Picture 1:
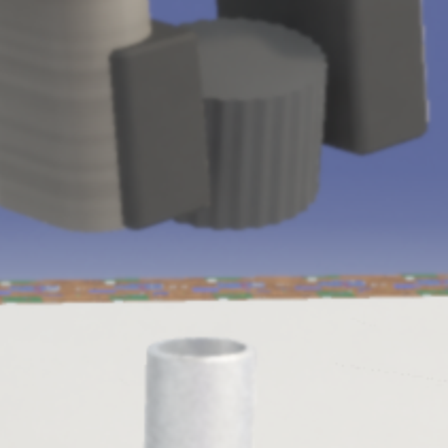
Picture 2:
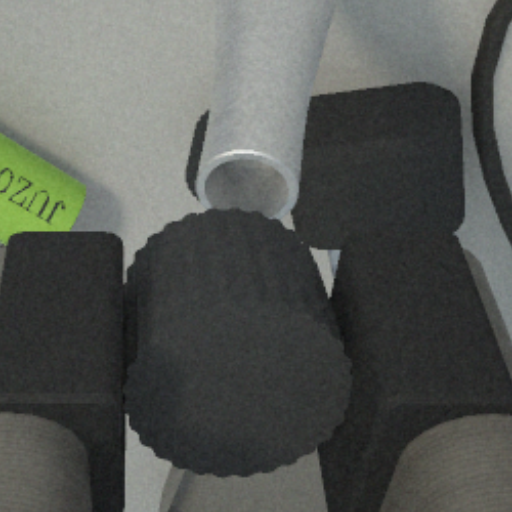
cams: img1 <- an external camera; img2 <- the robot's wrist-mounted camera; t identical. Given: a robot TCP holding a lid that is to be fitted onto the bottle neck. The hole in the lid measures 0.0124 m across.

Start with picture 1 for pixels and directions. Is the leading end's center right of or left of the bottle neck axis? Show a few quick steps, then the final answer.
Leading end at (226, 185), bottle neck at (201, 347)
Gap along the axis ≈ 16.3 mm
Pushed straight on, it lands at (222, 350)
Its miss has a component of 20.5 px right
Scale that way ≈ 10.31 px/mm
Offset = 20.5 / 10.31 = 2.0 mm
Final answer: Right

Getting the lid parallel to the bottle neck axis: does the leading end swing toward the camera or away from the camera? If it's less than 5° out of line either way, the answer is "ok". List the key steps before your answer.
If it were straight, the lid would be seen about 81° from end-on
It's seen about 61° from end-on
Its rear end leans 81 - 61 = 20° toward the camera, so its leading end points away from the camera
Final answer: Toward

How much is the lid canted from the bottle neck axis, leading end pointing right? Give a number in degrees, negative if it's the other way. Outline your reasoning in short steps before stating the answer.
Leading end at (226, 185)
10 mm back along its center line: (231, 94)
If it were straight, that would be at (229, 84)
The difference has a component of 1.6 px right
At about 10.43 px/mm, that's 1.6 / 10.43 = 0.2 mm
Its rear end leans asin(0.2 / 10) = 1° that way, so its leading end points left
Final answer: -1

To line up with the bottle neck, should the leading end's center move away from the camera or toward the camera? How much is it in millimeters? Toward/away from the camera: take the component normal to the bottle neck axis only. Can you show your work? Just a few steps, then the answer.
Picture 1: leading end at (226, 185), bottle neck at (201, 347)
Picture 2: leading end at (220, 294), bottle neck at (246, 191)
Let g be the gap along the axis, d the offset away from picture 1's camera, and s the offset to the right in picture 1
s ≈ 2.0 mm
In picture 1 it looks 15.7 mm out along the axis: 0.98 g + 0.2 d = 15.7
In picture 2 it looks -0.9 mm across the axis (right is positive): -0.59 d - 0.8 s = -0.9
Solving: g = 16.3 mm, d = -1.2 mm
Final answer: Away, 1.2 mm

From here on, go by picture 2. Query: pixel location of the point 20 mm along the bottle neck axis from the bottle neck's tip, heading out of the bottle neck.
(223, 342)

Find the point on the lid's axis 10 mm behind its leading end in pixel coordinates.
(232, 363)

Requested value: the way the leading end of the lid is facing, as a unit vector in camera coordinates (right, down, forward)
[-0.01, -0.55, 0.83]

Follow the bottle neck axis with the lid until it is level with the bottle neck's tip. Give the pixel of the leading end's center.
(240, 174)
